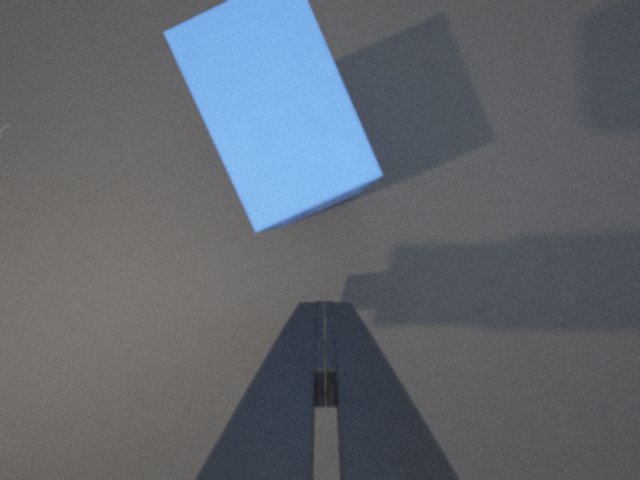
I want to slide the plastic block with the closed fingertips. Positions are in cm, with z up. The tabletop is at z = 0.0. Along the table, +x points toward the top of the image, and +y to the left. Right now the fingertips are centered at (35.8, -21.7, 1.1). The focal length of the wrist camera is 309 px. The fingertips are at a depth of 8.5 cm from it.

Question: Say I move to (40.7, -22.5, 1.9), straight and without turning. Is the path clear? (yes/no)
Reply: no
